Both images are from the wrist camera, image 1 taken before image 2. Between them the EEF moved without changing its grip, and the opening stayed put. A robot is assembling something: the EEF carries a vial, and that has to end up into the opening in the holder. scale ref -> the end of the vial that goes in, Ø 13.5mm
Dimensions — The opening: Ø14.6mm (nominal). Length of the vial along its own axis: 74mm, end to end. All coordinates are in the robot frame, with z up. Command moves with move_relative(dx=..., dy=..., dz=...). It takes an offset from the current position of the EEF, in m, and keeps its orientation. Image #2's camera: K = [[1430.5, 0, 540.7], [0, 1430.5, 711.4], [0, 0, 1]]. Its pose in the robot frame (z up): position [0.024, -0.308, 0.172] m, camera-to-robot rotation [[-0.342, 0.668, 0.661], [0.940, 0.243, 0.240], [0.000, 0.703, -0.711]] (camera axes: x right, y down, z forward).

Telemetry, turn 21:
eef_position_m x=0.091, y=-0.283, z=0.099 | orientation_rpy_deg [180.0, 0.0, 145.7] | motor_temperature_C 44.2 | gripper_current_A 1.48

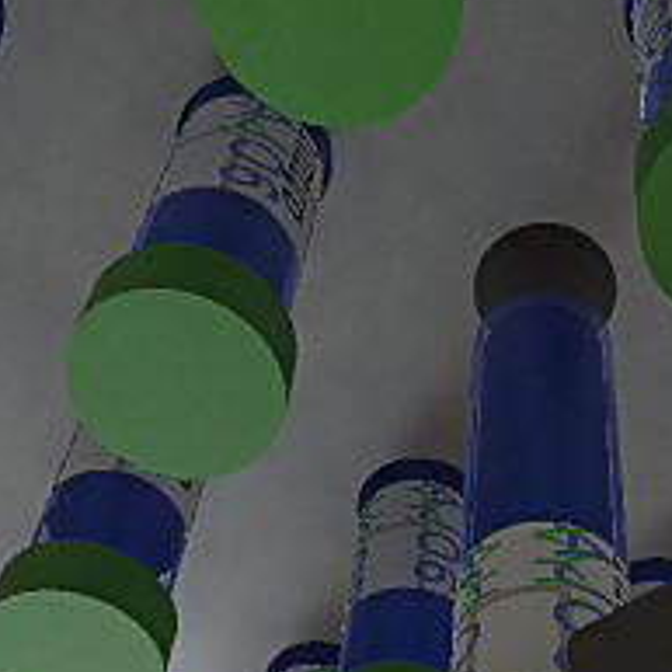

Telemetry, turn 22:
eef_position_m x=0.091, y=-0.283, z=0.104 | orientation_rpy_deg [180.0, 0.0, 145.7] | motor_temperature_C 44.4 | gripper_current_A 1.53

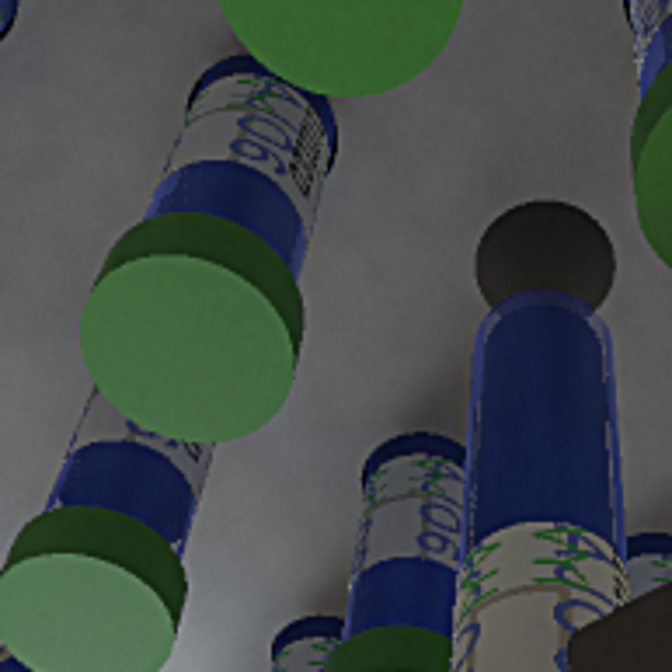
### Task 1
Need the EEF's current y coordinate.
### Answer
-0.283 m
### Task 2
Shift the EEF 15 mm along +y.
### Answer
move_relative(dx=0.000, dy=0.015, dz=0.000)
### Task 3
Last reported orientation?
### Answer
[180.0, 0.0, 145.7]
